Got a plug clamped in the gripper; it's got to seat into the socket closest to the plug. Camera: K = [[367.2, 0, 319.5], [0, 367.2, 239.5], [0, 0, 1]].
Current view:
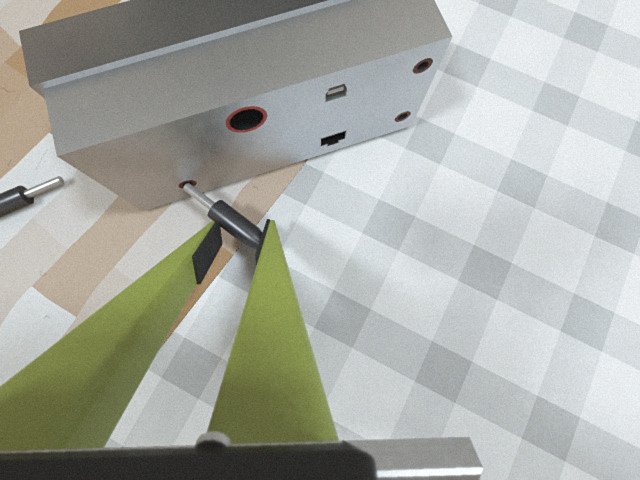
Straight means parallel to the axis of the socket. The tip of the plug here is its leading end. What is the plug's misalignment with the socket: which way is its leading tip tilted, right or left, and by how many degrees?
Left, 32 degrees
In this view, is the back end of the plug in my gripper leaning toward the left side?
No
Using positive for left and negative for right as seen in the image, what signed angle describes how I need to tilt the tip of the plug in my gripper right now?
-32°
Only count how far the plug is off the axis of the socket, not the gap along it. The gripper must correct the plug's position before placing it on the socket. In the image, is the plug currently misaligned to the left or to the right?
To the left
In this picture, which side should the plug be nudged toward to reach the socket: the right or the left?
It should be nudged toward the right.
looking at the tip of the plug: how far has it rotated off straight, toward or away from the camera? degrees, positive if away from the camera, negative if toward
+10°
